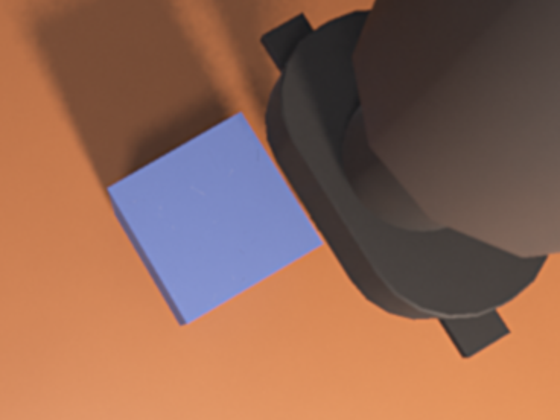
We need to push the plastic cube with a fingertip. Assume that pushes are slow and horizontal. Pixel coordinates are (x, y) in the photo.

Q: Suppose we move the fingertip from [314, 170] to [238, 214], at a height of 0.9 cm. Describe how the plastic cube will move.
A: It slides along with almost no turn.
